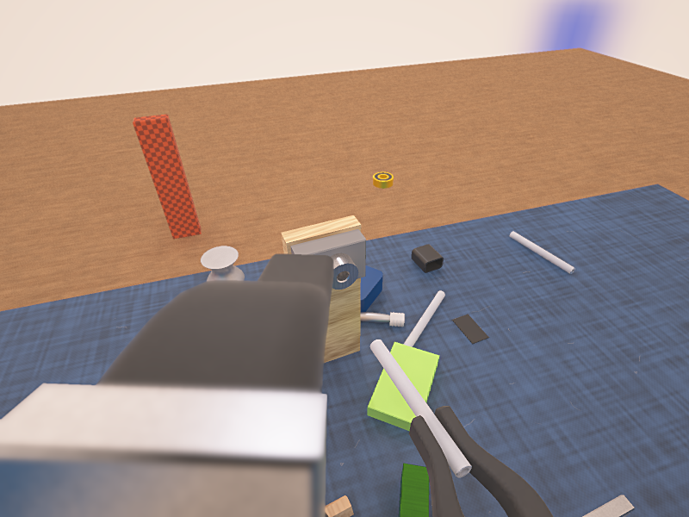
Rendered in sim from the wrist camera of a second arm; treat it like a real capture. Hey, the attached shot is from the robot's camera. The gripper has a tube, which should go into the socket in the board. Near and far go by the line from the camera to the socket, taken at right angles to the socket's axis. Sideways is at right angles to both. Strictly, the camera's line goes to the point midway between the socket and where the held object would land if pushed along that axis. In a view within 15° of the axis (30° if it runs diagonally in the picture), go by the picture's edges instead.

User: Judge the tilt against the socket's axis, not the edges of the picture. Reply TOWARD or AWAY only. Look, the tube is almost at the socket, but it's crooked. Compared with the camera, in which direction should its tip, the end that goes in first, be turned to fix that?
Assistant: TOWARD

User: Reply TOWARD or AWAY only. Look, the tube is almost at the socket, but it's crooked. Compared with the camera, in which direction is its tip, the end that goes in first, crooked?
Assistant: AWAY

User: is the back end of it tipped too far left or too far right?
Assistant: right

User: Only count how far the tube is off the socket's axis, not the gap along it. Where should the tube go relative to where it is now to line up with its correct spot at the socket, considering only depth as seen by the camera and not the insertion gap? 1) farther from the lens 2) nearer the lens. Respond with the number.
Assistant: 2

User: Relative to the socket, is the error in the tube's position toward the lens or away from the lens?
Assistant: Away from the lens

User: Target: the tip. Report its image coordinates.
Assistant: (376, 344)

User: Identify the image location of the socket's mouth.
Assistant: (343, 276)

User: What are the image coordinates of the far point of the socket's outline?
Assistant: (345, 280)

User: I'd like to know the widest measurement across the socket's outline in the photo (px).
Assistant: 12 px

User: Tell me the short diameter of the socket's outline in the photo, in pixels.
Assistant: 9 px

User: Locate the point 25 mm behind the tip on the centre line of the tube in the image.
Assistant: (396, 374)

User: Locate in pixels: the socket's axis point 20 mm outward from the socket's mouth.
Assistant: (354, 295)

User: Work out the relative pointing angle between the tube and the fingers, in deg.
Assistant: 7 deg

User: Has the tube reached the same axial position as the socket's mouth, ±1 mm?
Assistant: No

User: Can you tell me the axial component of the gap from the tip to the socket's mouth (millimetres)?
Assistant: 53.4 mm

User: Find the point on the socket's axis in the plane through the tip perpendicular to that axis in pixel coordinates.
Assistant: (377, 332)

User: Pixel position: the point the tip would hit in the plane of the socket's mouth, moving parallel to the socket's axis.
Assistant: (343, 289)
